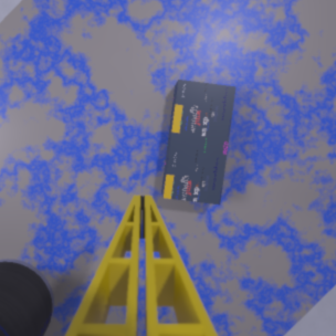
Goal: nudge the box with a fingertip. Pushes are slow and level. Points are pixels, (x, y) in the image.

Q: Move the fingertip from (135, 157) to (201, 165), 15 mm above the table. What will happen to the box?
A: It slides, and turns counterclockwise by about 30° (seen from above).
